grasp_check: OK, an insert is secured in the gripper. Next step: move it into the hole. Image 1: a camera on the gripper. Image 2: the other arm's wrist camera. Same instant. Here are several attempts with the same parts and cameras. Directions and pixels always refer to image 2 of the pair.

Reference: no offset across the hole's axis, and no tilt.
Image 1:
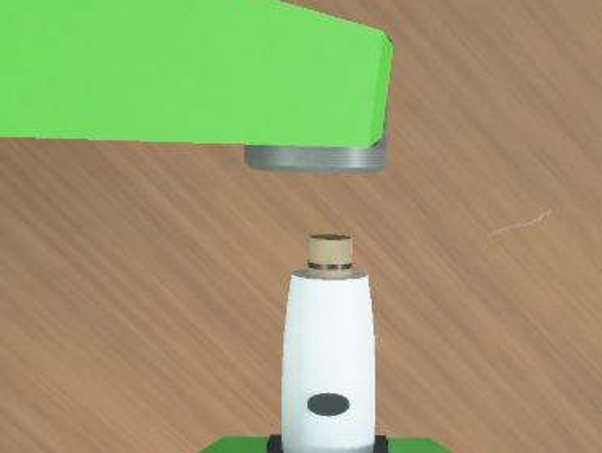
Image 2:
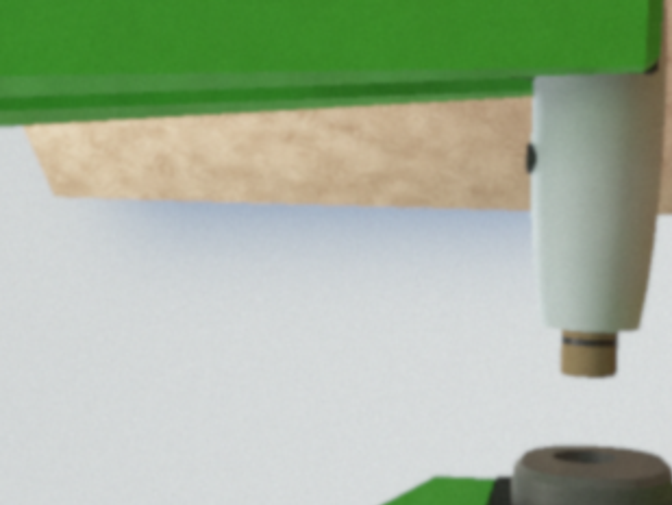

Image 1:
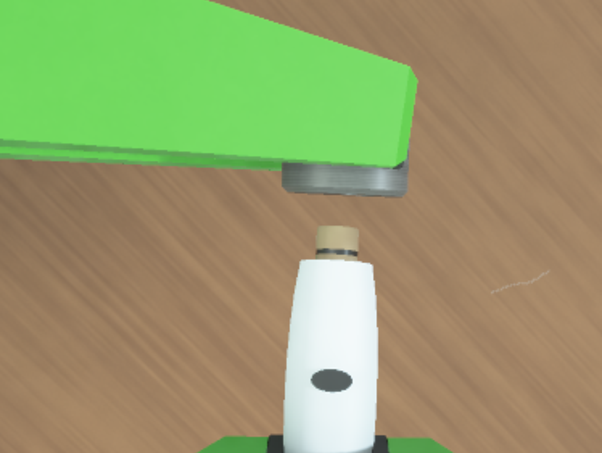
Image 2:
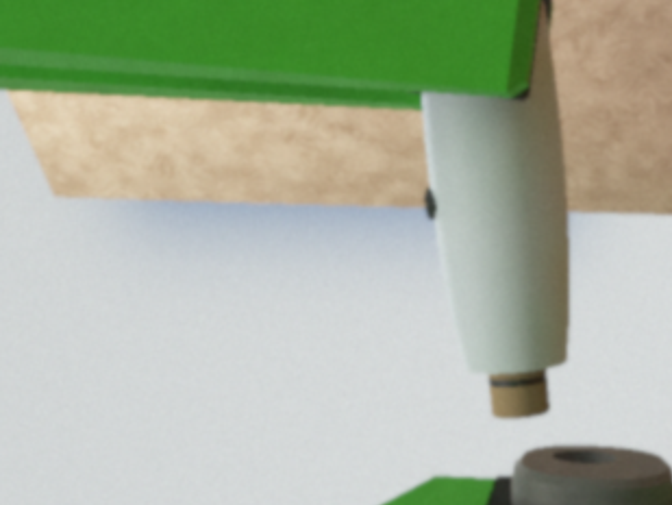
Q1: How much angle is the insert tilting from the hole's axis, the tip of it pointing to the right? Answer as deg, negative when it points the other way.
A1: 7.3
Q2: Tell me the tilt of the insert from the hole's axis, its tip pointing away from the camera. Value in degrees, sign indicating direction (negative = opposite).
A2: 0.8
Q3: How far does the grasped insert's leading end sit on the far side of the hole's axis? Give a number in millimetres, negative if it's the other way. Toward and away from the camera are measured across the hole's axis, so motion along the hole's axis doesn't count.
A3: -2.8
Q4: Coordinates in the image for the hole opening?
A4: (584, 456)

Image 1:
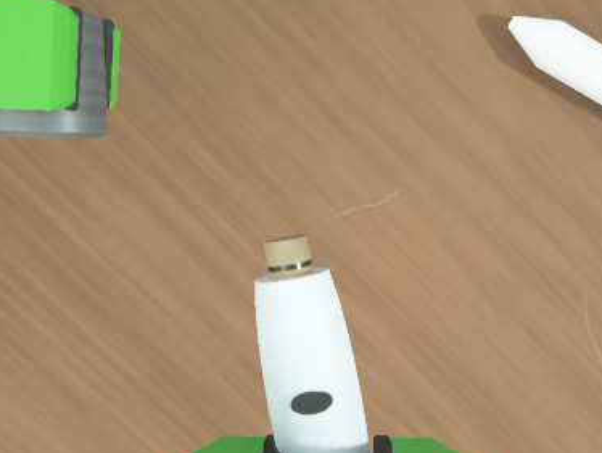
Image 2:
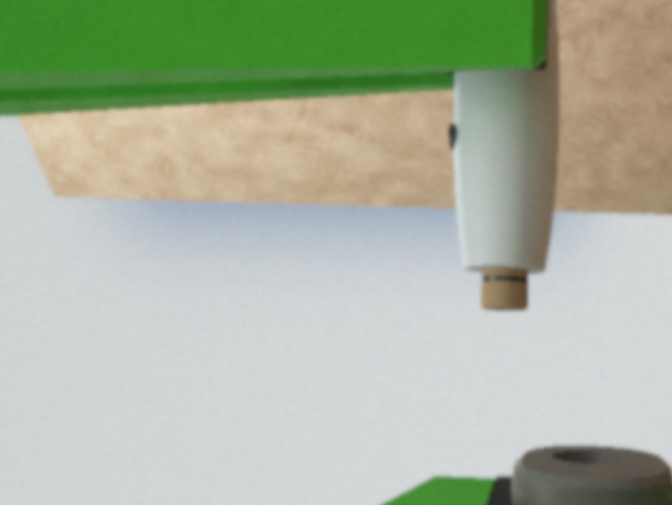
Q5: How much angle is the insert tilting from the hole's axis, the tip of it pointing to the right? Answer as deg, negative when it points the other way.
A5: 1.2
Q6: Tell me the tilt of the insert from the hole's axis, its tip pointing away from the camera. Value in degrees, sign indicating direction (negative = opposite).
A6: -10.4
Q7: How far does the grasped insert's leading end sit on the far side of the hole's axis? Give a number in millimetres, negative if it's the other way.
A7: 33.5
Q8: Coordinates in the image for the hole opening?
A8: (584, 456)
